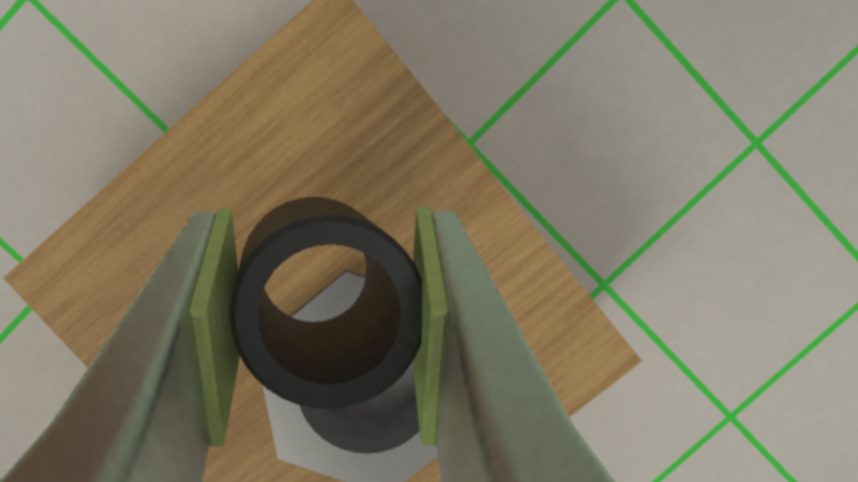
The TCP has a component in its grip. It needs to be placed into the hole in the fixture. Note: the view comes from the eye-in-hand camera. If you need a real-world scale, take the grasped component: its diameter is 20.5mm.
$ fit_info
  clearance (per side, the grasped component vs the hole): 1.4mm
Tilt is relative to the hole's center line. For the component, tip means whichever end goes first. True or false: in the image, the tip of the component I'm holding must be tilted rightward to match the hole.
True
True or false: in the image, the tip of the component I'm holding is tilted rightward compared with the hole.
False
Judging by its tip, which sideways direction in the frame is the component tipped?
Left
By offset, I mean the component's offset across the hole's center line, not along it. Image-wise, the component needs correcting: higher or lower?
Lower
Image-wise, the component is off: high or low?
High
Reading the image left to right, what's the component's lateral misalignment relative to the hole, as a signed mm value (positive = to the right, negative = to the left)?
-7.8 mm
